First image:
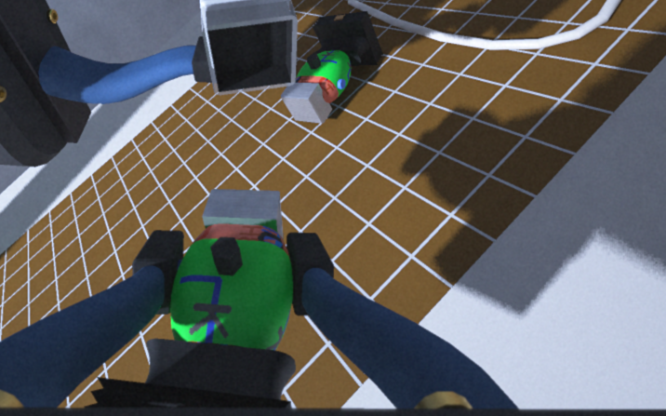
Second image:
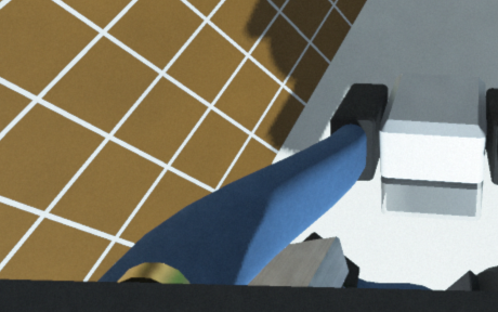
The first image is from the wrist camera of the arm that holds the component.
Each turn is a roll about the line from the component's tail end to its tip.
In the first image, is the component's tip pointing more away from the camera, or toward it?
Away
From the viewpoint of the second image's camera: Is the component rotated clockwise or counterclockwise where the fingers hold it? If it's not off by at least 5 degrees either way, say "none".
Clockwise
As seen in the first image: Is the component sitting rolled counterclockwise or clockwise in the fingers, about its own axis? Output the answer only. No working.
Counterclockwise
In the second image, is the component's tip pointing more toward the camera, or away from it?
Toward
